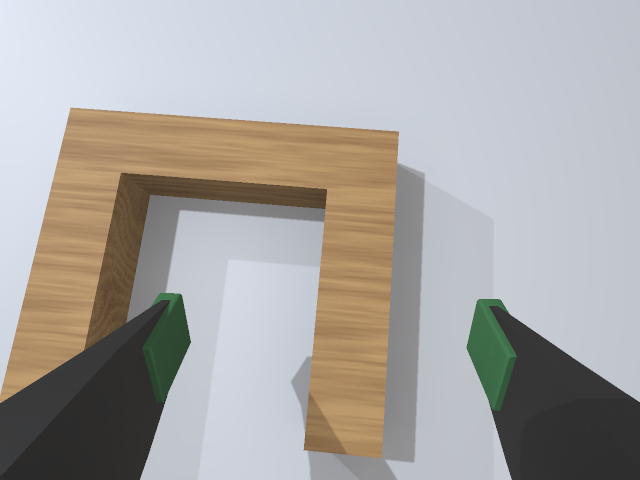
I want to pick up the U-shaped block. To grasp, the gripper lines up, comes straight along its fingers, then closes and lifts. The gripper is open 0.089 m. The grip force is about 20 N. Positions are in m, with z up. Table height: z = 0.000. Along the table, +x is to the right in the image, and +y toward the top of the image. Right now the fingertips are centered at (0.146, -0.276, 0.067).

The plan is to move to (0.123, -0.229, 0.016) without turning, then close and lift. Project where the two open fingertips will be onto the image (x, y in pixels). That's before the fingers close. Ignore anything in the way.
(181, 219) and (372, 221)

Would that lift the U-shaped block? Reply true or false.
false
